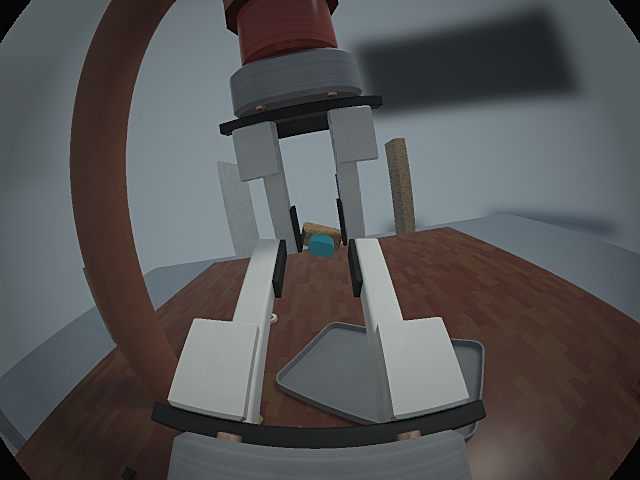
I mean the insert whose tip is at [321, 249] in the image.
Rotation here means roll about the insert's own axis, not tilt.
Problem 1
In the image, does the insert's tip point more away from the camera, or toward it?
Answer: Toward
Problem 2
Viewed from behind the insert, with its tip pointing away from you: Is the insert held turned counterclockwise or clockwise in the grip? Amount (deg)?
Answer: 21.9° counterclockwise
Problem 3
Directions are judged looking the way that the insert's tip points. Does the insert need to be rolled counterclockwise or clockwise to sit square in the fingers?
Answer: Clockwise
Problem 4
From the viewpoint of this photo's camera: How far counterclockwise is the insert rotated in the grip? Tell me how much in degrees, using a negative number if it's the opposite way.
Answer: -21.9
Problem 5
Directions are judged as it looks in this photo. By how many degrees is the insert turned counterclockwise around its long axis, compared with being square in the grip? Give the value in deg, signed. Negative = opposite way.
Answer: -21.9
